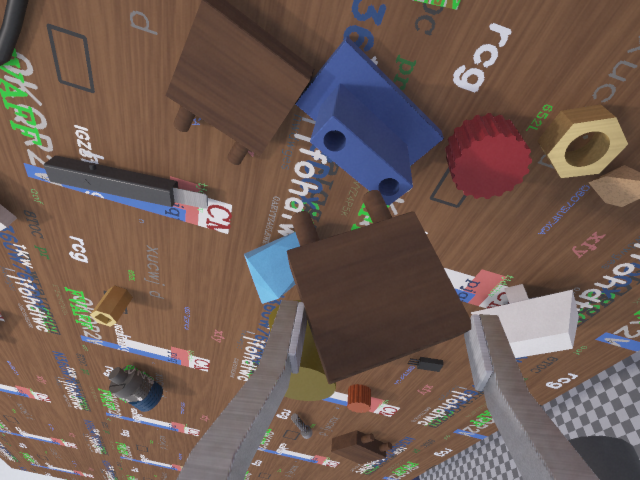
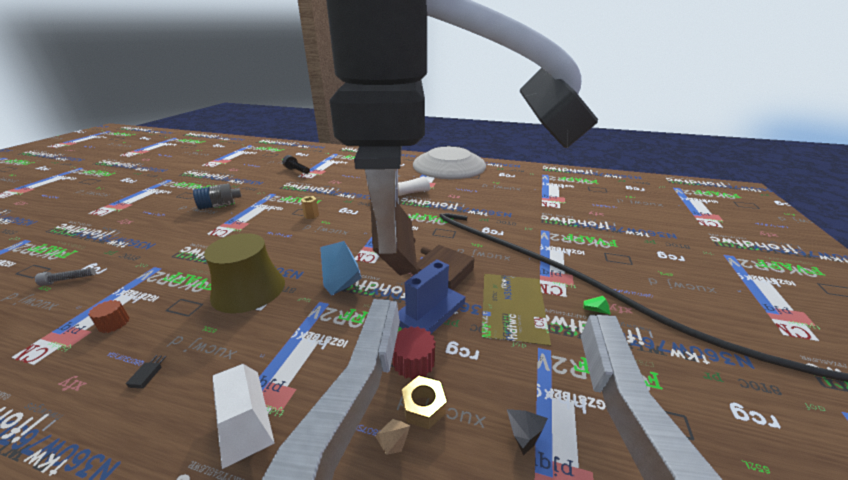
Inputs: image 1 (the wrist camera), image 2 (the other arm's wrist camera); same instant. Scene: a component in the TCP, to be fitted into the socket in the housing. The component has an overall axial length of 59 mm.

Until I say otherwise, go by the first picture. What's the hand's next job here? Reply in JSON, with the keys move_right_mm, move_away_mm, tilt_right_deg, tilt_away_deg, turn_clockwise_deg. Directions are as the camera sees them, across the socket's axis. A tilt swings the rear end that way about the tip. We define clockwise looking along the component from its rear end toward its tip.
{"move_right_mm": 8.6, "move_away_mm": -11.7, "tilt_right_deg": -26, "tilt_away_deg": -24, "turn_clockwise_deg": 42}
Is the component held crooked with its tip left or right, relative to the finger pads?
Left
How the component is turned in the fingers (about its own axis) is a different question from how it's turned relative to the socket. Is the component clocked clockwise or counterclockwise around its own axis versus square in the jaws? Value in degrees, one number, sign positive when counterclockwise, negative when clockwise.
-5.6
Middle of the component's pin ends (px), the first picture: (335, 205)
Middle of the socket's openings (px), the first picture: (362, 165)
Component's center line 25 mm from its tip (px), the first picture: (360, 263)
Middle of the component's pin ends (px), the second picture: (413, 255)
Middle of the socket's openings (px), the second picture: (427, 273)
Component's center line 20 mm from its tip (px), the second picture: (403, 244)
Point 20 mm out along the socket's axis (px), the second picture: (427, 252)
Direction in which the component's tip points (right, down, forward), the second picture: [0.38, 0.48, 0.79]
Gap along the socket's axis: 11.1 mm
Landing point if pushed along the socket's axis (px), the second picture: (413, 266)
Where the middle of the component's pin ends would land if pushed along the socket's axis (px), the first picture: (338, 188)
